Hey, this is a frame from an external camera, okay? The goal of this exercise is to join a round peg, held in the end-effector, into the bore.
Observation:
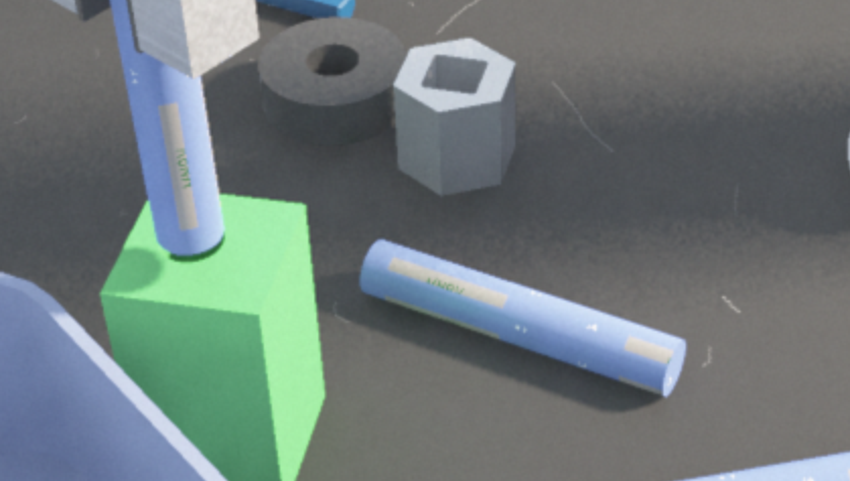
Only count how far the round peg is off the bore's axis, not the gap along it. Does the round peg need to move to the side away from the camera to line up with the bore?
Yes
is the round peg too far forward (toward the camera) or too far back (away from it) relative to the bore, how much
too far forward, 6.5 mm
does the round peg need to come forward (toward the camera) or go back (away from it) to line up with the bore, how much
back, 6.5 mm
